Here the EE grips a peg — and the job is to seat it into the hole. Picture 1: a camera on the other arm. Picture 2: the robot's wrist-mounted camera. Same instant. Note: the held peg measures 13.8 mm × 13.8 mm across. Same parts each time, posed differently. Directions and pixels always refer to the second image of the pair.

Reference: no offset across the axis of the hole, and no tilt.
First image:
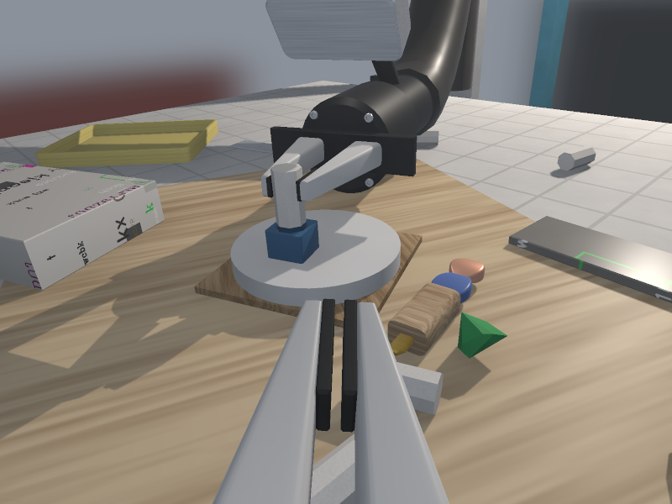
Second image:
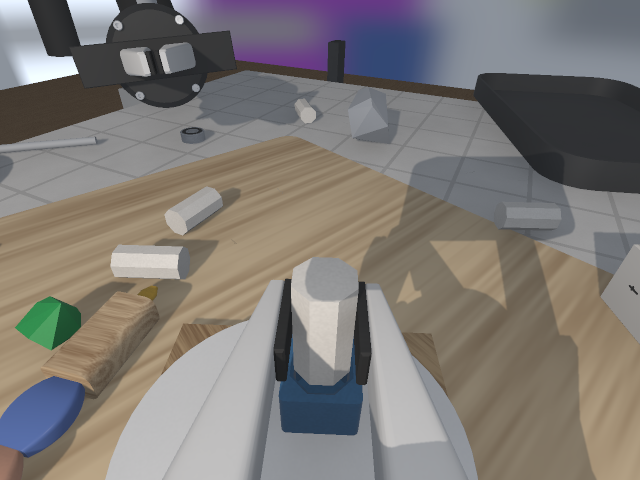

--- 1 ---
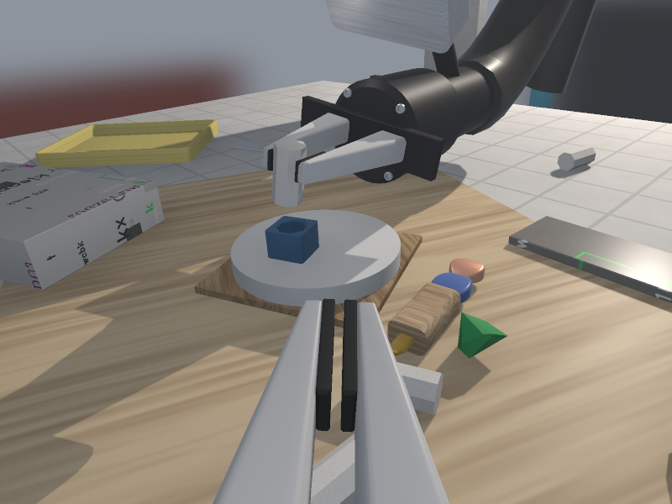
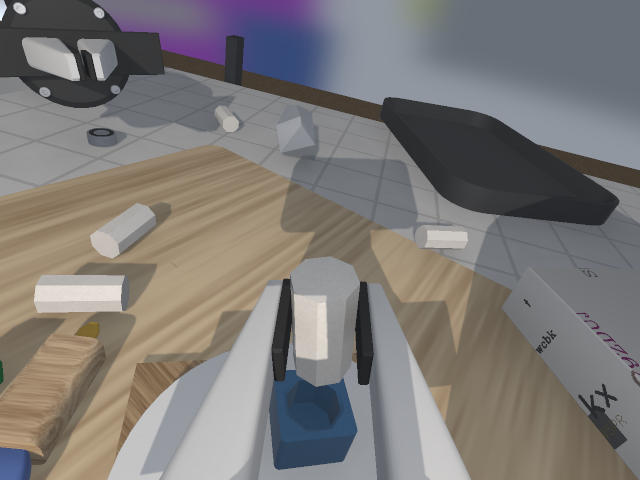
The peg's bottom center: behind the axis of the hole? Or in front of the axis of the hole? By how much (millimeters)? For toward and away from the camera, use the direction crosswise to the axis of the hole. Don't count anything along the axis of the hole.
behind, 1.9 mm

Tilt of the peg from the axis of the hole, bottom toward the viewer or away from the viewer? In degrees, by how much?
away, 4°

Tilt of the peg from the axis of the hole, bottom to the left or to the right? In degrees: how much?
right, 9°
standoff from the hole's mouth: 14.6 mm

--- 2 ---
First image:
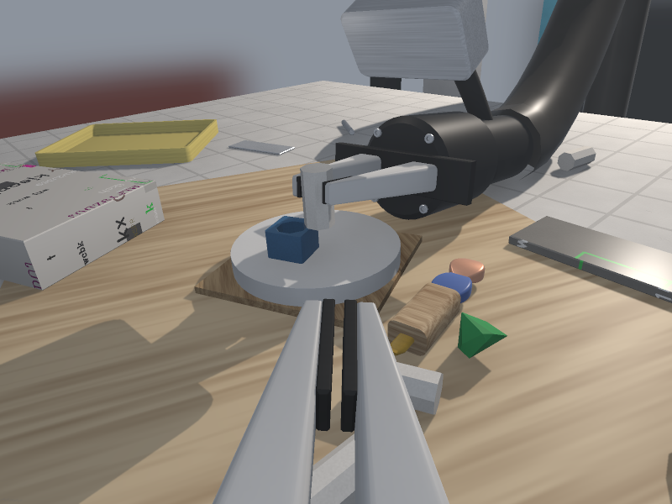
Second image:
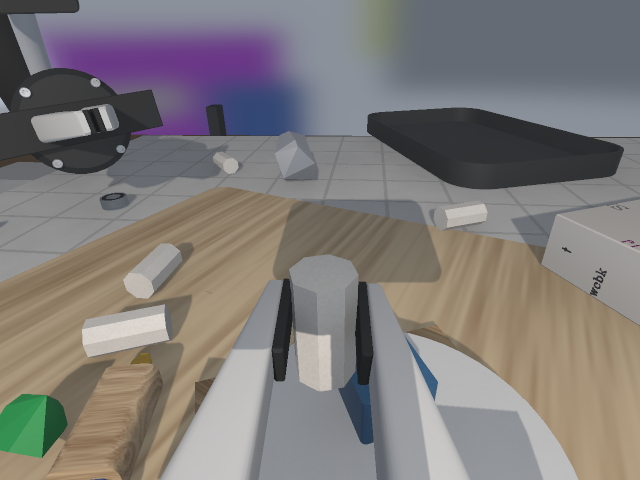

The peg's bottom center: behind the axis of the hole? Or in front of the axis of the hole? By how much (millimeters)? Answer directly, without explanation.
in front, 5.7 mm

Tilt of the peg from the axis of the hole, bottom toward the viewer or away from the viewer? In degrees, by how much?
0°

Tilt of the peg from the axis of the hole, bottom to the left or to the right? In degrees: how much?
0°
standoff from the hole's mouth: 3.8 mm

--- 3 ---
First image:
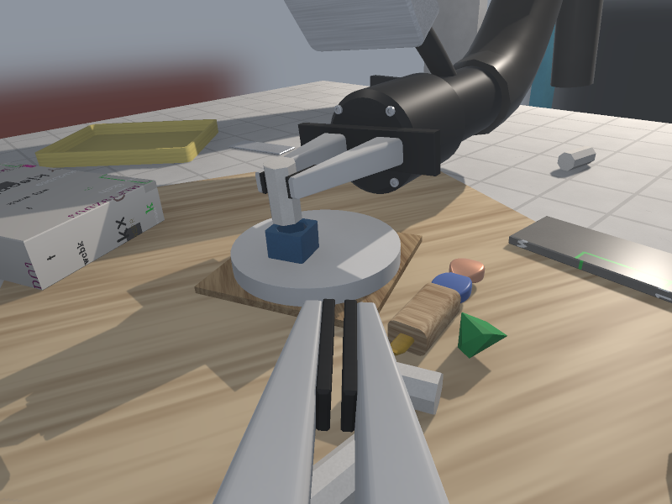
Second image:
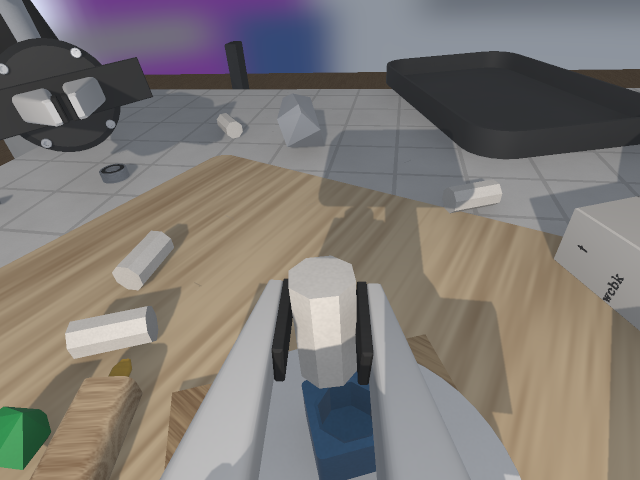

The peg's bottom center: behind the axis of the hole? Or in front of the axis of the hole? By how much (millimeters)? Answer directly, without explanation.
behind, 7.3 mm

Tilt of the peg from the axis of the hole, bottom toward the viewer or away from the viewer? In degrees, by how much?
toward, 4°

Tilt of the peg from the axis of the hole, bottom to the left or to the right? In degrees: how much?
right, 1°
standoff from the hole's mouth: 7.9 mm

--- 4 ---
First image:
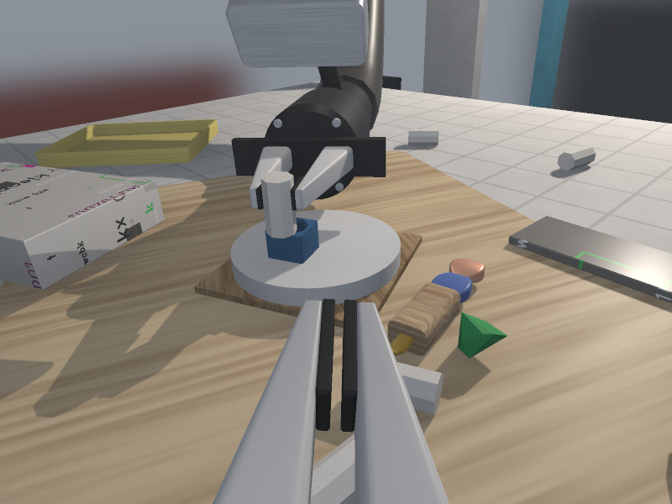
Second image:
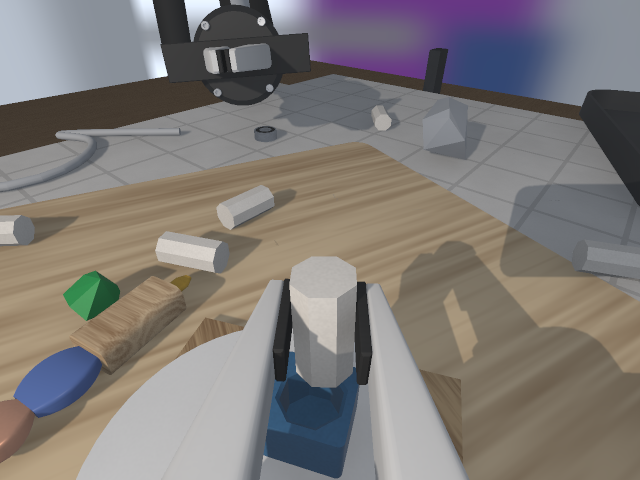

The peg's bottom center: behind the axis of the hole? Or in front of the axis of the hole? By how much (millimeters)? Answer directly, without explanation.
behind, 7.9 mm

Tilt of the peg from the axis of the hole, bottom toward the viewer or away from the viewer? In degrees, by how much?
toward, 2°

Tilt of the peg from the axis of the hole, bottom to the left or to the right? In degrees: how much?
right, 2°
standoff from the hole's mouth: 0.8 mm

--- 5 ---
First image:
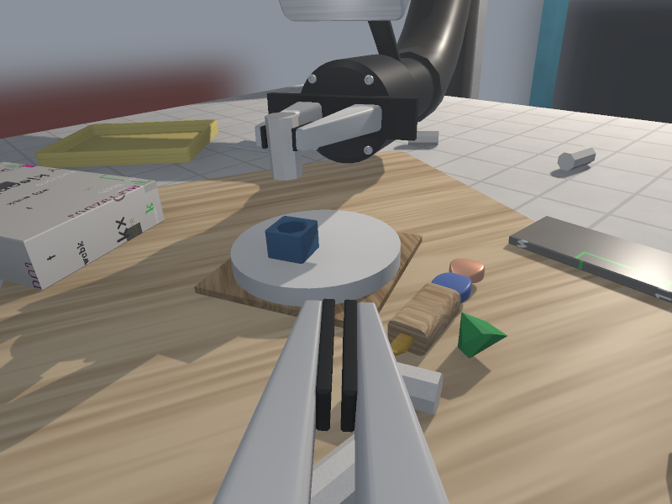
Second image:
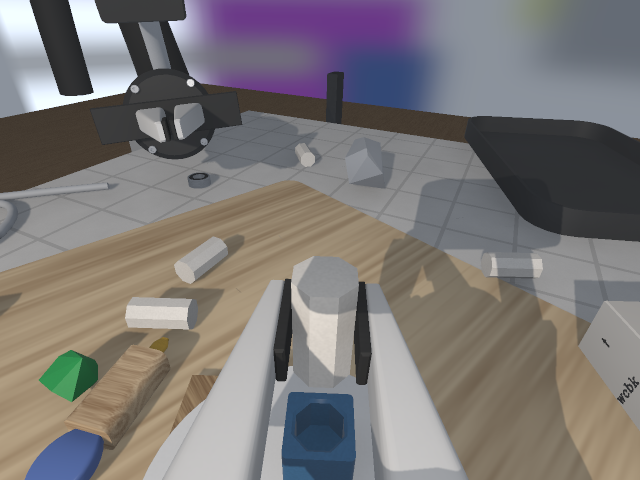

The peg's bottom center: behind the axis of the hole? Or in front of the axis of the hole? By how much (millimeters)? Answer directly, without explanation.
in front, 0.1 mm

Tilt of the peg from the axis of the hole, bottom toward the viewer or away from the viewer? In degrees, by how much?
0°

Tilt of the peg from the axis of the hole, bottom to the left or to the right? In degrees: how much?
0°
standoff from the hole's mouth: 26.3 mm
